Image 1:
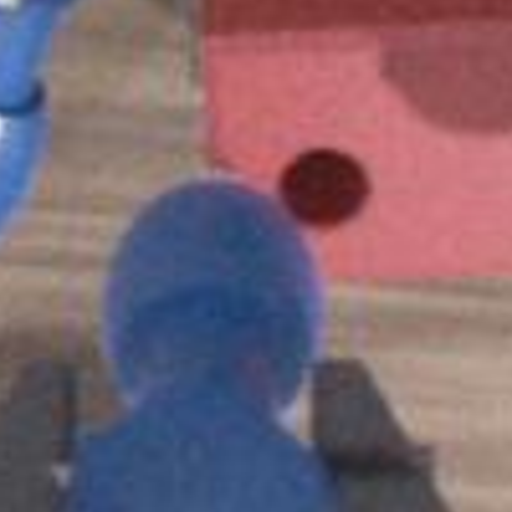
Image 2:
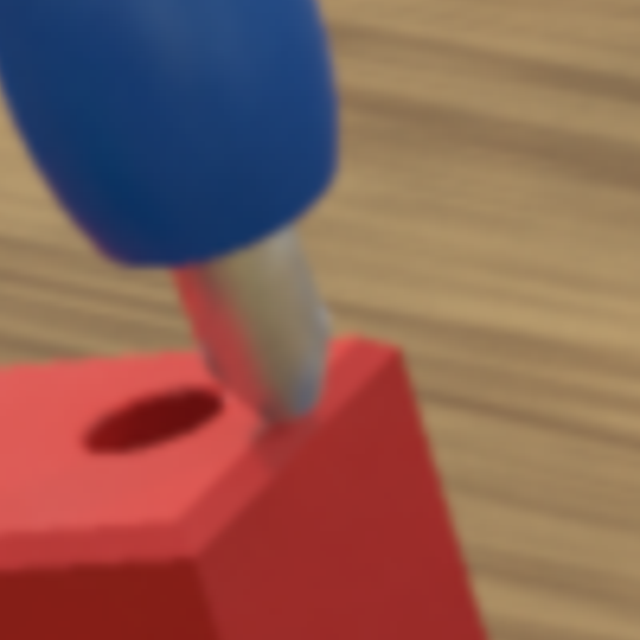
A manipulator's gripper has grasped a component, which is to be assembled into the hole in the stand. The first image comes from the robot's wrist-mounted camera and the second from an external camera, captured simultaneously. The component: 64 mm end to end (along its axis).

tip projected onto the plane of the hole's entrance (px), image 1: [218, 192]
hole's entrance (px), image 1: [323, 190]
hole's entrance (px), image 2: [153, 419]
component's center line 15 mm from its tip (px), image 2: [216, 204]
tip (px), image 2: [289, 404]
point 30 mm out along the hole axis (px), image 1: [342, 352]
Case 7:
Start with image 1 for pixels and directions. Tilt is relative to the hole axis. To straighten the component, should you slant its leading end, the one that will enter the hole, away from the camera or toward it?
toward
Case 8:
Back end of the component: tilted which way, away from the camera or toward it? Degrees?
Toward the camera, 7°
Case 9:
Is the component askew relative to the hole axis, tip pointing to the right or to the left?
right
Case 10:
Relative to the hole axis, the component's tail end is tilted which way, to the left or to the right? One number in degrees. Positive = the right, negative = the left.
-2
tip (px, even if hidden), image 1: [218, 194]
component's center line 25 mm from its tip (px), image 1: [212, 297]
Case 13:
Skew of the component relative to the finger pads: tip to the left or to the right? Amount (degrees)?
2 deg right
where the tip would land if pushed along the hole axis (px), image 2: [291, 410]
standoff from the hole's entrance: 0.4 mm
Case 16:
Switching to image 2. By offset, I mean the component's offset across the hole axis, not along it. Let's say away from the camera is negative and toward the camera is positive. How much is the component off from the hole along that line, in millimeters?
+6.4 mm
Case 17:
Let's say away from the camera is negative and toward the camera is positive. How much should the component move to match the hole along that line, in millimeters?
-6.4 mm
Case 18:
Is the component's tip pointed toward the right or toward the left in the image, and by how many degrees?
Toward the right, 3°
